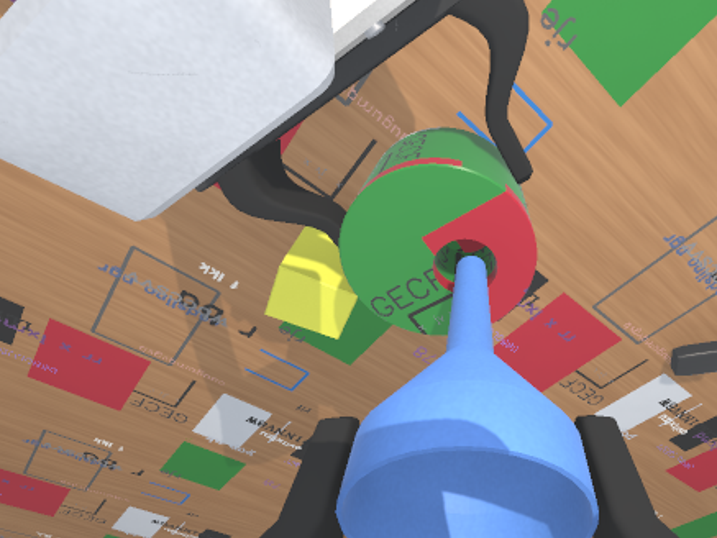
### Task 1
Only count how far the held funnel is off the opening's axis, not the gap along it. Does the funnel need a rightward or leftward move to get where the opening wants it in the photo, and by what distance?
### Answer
Leftward, 1.7 mm

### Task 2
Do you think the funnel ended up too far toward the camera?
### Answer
Yes
